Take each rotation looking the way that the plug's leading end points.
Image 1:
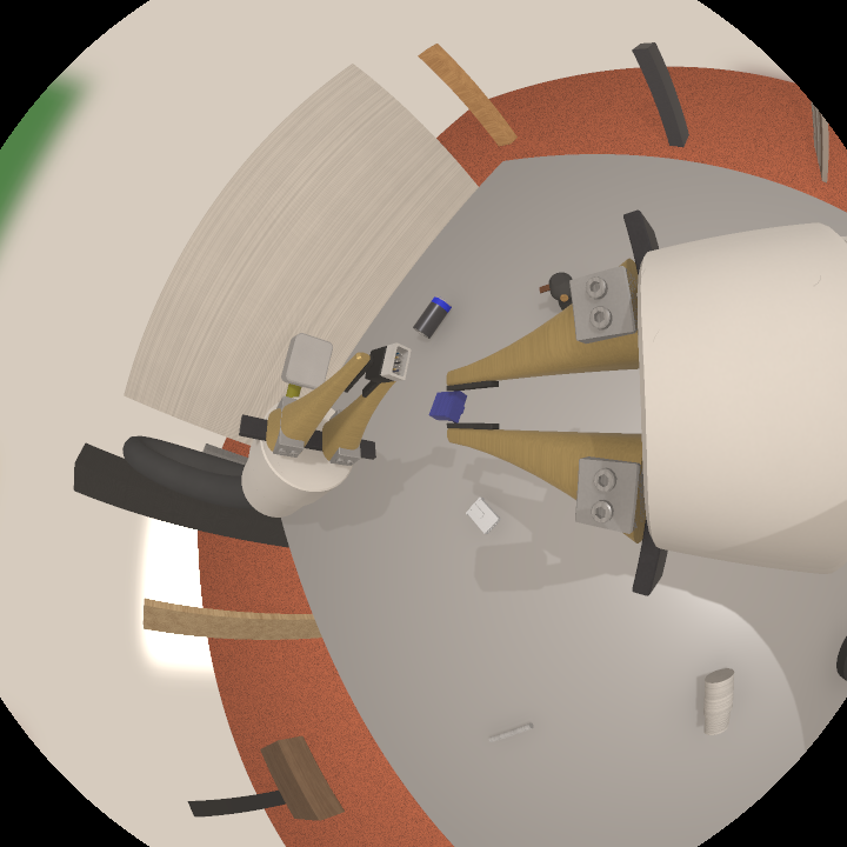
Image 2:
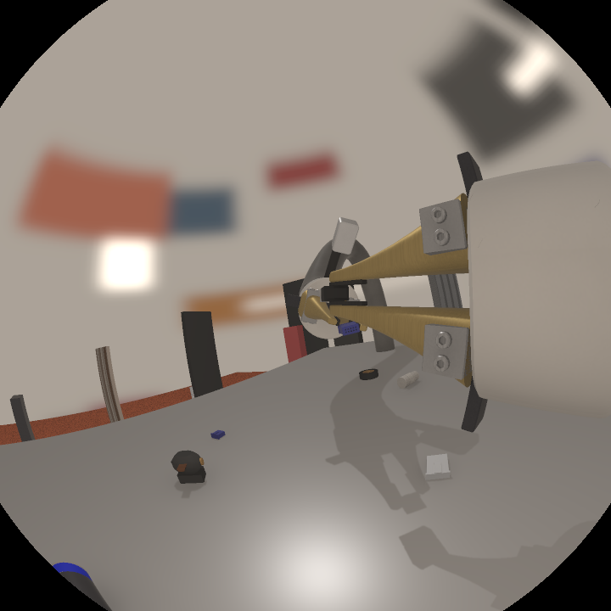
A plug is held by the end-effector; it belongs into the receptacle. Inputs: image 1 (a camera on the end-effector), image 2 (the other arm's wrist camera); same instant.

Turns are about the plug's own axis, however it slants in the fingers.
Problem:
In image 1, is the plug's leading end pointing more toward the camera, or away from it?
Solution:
Away
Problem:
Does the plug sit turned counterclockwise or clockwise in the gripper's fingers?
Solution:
Clockwise
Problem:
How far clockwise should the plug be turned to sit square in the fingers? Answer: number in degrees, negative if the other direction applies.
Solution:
-25.2
